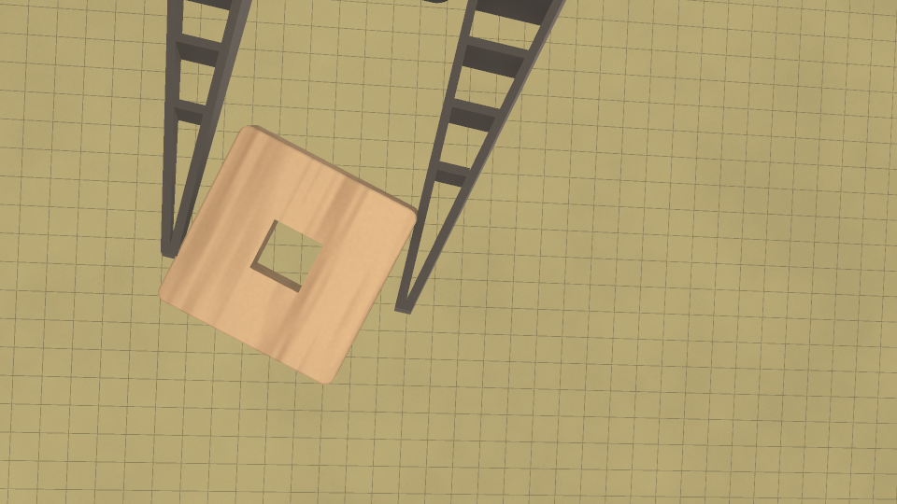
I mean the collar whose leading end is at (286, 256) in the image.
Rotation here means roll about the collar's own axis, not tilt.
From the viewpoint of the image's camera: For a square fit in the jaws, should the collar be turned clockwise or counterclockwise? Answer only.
Counterclockwise
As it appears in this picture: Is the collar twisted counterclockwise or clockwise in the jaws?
Clockwise
